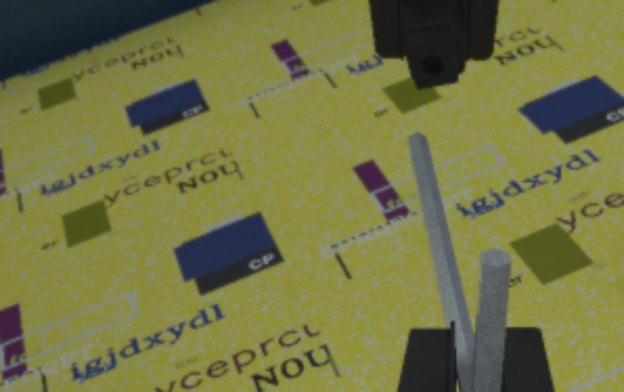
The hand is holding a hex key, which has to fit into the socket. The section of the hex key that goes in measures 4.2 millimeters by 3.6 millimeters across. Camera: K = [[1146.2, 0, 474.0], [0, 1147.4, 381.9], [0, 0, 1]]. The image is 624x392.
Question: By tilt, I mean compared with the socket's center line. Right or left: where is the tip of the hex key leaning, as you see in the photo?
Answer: left

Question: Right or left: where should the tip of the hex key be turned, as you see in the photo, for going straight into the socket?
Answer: right

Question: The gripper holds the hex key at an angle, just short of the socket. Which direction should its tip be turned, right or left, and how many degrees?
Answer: Right, 8 degrees

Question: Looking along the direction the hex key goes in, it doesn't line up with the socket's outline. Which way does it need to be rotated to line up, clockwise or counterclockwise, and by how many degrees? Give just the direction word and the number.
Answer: counterclockwise 14

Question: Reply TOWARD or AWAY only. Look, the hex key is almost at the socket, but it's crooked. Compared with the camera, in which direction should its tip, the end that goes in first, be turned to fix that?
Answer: TOWARD

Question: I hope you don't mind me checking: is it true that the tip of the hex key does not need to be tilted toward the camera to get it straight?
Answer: No

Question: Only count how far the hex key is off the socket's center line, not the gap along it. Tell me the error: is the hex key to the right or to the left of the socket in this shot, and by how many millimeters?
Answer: To the left, 2 millimeters

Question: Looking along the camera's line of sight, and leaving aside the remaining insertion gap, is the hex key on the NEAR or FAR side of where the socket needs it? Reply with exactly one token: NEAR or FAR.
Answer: FAR

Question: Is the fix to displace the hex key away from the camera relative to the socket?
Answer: No

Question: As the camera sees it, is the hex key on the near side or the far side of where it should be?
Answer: the far side
